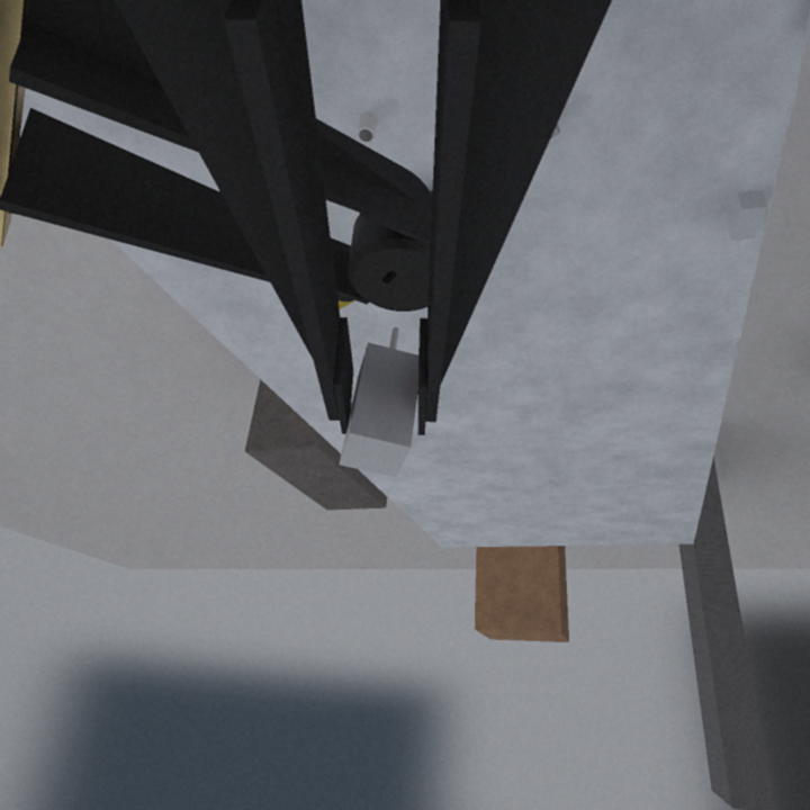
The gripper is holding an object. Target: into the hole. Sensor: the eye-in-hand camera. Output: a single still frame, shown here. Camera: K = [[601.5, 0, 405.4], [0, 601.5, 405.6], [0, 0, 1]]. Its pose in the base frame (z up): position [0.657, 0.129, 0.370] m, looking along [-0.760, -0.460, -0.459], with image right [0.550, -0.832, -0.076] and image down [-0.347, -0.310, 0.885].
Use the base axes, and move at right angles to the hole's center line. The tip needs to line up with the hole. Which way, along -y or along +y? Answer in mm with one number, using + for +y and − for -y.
2.7
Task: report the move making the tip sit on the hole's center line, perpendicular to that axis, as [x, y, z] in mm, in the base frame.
[-1.6, 2.7, 0.1]
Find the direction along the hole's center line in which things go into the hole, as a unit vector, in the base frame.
[-0.04, 0.00, -1.00]
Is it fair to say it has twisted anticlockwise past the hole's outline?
Yes
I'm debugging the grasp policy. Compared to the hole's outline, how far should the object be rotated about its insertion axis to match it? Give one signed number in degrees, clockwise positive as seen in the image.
20°
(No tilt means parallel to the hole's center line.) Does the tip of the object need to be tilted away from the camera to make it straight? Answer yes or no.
no
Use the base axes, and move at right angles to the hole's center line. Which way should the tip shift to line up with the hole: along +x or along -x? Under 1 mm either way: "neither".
-x
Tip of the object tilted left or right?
Right
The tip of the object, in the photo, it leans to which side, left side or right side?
right
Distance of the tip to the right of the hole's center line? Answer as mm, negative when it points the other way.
3.2
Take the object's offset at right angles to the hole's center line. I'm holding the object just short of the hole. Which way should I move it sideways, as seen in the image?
Left.
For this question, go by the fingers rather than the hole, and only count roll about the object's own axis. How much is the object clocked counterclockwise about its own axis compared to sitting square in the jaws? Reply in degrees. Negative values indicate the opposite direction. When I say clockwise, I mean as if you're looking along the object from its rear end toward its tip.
-14
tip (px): (394,333)
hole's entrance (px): (389,277)
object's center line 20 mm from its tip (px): (386,382)
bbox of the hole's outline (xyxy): [381, 271, 396, 283]
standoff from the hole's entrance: 22.3 mm
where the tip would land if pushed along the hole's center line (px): (399,278)
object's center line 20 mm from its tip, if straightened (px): (390,388)
